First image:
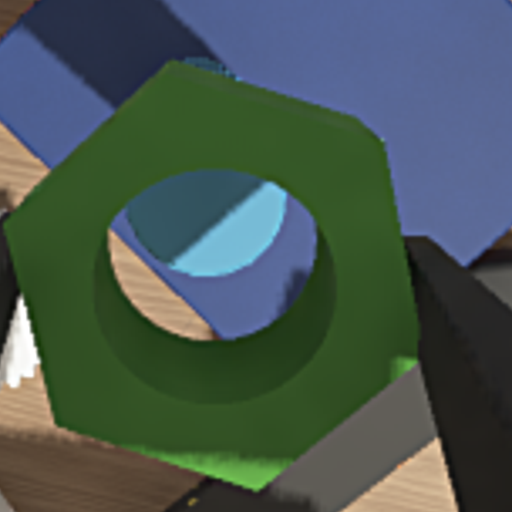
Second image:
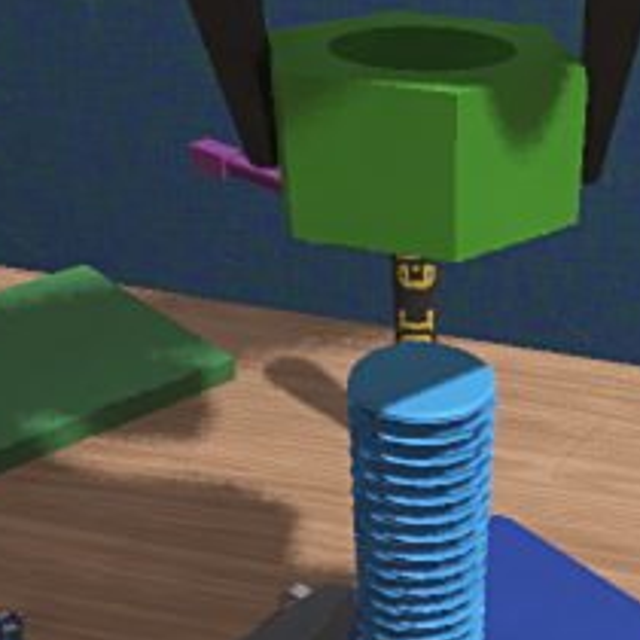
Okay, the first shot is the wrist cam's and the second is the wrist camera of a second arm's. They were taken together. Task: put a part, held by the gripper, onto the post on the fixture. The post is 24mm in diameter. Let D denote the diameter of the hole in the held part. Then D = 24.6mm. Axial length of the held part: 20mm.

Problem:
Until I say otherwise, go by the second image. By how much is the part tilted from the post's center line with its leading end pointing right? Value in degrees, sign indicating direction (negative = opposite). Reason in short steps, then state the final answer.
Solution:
Leading end at (424, 203)
20 mm back along its center line: (422, 50)
If it were straight, that would be at (425, 52)
The difference has a component of 3.3 px left
At about 7.74 px/mm, that's 3.3 / 7.74 = 0.4 mm
Its tail end leans asin(0.4 / 20) = 1° that way, so its leading end points right
=> +1
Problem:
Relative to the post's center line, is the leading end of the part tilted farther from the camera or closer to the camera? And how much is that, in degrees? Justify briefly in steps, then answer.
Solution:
Leading end at (424, 203)
20 mm back along its center line: (422, 50)
If it were straight, that would be at (425, 52)
The difference has a component of 1.9 px farther from the camera
At about 2.21 px/mm, that's 1.9 / 2.21 = 0.9 mm
Its tail end leans asin(0.9 / 20) = 3° that way, so its leading end points closer to the camera
=> 3° closer
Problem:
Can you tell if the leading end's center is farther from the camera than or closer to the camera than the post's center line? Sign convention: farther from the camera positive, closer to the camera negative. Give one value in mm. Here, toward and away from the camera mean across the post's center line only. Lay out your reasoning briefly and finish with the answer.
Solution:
The second image: leading end at (424, 203), post at (422, 375)
The first image: leading end at (211, 241), post at (205, 200)
Let g be the gap along the axis, d the offset away from the second image's camera, and s the offset to the right in the second image
s ≈ 0.2 mm
In the second image it looks 23.9 mm out along the axis: 0.87 g + 0.5 d = 23.9
In the first image it looks 5.0 mm out along the axis: 0.24 g - 0.97 d + 0.07 s = 5.0
Solving: g = 26.6 mm, d = 1.5 mm
=> +1.5
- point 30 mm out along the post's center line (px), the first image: (211, 262)
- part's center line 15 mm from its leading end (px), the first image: (213, 275)
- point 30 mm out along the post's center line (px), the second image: (423, 184)
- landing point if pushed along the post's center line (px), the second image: (423, 370)
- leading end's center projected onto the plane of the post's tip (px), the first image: (206, 190)
